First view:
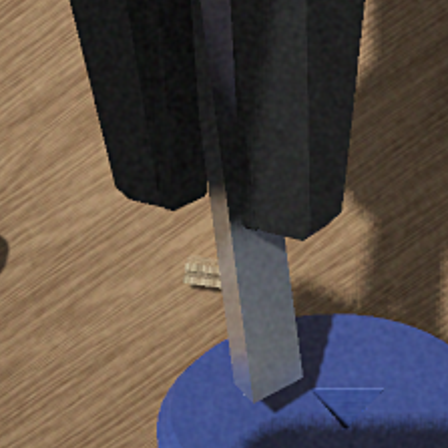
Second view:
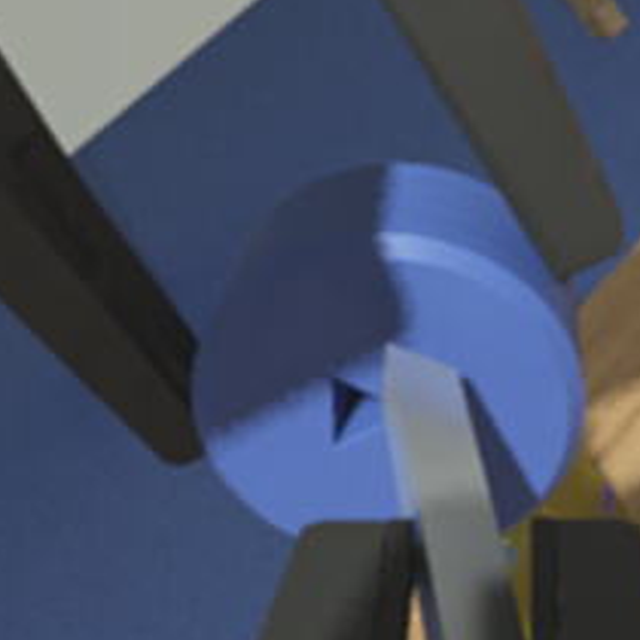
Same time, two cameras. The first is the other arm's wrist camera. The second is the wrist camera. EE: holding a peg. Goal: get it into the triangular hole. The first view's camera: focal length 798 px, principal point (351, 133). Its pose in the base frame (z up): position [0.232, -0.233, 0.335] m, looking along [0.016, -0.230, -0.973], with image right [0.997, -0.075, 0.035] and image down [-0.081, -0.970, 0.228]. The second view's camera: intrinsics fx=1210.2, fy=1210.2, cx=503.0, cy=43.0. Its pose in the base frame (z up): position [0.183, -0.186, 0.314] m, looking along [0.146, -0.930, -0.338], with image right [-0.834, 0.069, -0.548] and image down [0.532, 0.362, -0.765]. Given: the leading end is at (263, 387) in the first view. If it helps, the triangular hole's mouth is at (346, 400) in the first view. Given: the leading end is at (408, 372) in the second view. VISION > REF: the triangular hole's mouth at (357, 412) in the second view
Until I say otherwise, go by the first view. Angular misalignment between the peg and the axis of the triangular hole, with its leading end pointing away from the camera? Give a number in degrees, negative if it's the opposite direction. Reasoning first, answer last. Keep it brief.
If it were straight, the peg would be seen about 56° from end-on
It's seen about 72° from end-on
Its rear end leans 72 - 56 = 16° further from the camera, so its leading end points nearer to the camera
=> -16
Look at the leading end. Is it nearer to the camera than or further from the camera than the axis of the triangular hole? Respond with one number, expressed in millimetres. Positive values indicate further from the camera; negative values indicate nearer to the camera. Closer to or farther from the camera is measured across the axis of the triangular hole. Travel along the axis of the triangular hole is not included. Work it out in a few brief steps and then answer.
The first view: leading end at (263, 387), triangular hole at (346, 400)
The second view: leading end at (408, 372), triangular hole at (357, 412)
Let g be the gap along the axis, d the offset away from the first view's camera, and s the offset to the right in the first view
s ≈ -8.9 mm
In the first view it looks 1.4 mm out along the axis: 0.82 g + 0.57 d + 0.03 s = 1.4
In the second view it looks 3.8 mm across the axis (right is positive): 0.73 d - 0.68 s = 3.8
Solving: g = 4.2 mm, d = -3.1 mm
=> -3.1
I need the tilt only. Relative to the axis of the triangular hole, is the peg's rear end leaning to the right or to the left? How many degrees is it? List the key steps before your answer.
Leading end at (263, 387)
30 mm back along its center line: (226, 103)
If it were straight, that would be at (250, 110)
The difference has a component of 29.8 px to the left
At about 10.18 px/mm, that's 29.8 / 10.18 = 2.9 mm
Its rear end leans asin(2.9 / 30) = 6° that way, so its leading end points to the right
=> 6 deg left
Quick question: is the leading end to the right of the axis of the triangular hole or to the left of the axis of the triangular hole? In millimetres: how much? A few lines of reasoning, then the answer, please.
Leading end at (263, 387), triangular hole at (346, 400)
Gap along the axis ≈ 4.3 mm
Pushed straight in, it lands at (265, 422)
Its miss has a component of 82.0 px to the left
Scale that way ≈ 9.24 px/mm
Offset = 82.0 / 9.24 = 8.9 mm
=> 8.9 mm left
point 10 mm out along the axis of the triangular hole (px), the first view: (345, 320)
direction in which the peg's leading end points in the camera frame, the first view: [0.13, 0.99, 0.03]
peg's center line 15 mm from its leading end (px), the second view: (437, 508)
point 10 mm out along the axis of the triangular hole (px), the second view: (343, 485)
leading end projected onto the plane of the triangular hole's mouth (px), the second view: (412, 345)
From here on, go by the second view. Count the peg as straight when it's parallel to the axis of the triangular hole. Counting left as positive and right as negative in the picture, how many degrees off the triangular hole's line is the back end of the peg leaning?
-15°
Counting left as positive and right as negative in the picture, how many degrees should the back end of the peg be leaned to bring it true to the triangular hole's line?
15°
